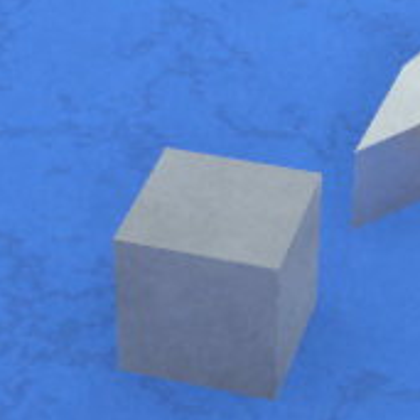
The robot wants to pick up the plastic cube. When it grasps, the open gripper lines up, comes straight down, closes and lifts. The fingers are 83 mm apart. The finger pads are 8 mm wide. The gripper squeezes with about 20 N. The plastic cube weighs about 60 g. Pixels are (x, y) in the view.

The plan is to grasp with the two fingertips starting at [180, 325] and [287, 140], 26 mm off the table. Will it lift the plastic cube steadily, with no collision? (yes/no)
yes
